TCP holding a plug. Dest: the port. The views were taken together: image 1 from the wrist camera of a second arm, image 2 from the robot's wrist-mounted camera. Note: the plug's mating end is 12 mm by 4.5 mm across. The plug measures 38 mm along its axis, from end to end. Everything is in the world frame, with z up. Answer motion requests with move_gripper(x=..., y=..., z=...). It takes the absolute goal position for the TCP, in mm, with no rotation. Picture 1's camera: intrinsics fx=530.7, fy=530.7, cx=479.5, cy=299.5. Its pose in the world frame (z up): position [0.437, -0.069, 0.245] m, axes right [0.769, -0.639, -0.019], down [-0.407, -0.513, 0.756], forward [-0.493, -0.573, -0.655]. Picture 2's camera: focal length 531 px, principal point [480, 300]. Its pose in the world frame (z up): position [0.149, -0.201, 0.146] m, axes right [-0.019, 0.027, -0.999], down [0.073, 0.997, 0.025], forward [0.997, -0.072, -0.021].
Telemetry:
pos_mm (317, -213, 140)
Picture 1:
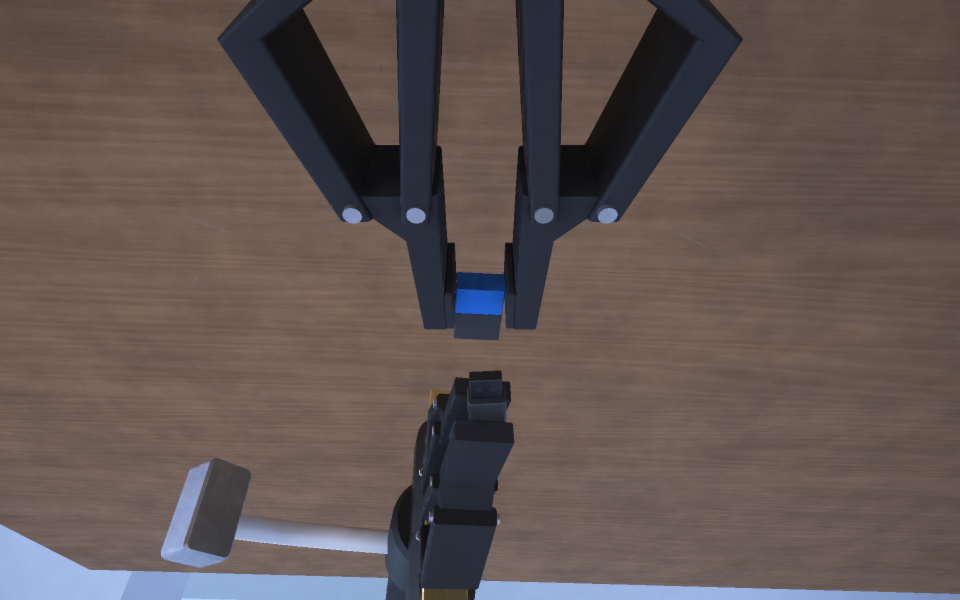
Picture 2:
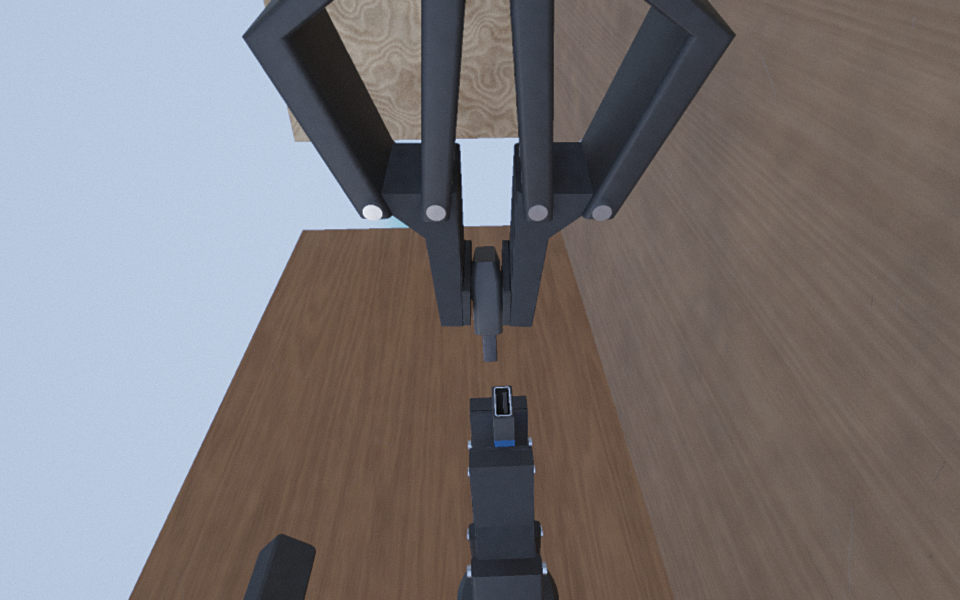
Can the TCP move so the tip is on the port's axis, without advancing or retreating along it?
move_gripper(x=313, y=-210, z=137)
